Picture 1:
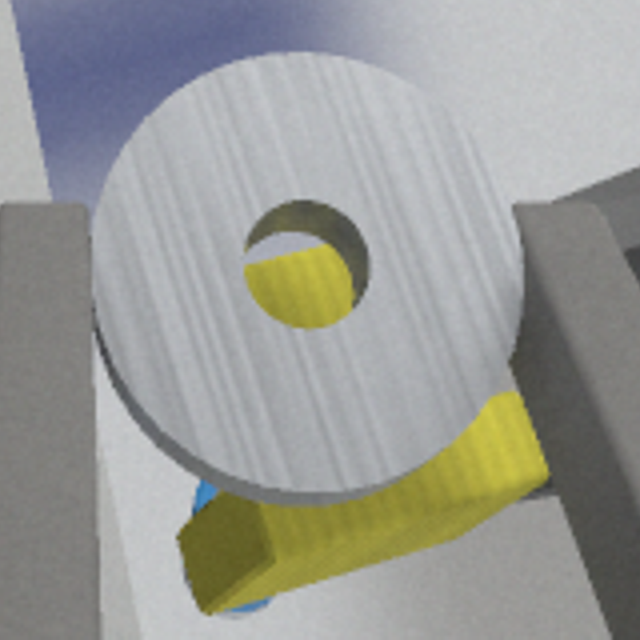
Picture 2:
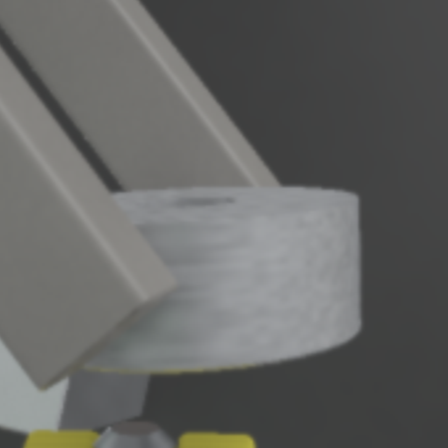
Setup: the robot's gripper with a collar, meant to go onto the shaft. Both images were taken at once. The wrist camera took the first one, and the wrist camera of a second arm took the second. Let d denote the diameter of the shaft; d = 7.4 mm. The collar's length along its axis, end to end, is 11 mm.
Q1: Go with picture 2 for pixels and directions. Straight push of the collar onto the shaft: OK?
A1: No. Swing the collar's back end 4° right, pivoting on its leading end. Move the collar 5 mm left and 2 mm to the far side. Then guide it straight on.
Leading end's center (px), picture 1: [293, 292]
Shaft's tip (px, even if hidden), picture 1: [290, 392]
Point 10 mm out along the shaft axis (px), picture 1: [299, 363]
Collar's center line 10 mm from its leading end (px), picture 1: [304, 267]
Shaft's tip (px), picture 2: [134, 428]
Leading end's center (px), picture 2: [191, 332]
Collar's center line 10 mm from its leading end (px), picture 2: [186, 216]
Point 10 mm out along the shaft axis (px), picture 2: [135, 318]
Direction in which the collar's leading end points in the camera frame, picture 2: [0.01, 0.95, 0.30]
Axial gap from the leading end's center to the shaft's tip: 9 mm
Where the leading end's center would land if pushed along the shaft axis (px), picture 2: [189, 434]
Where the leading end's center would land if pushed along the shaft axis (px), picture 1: [285, 321]

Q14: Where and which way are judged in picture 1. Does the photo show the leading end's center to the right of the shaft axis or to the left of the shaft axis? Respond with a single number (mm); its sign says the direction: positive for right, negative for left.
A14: 0

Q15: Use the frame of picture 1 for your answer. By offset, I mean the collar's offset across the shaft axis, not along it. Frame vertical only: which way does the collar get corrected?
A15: Toward the bottom

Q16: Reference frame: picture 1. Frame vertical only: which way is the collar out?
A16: Toward the top
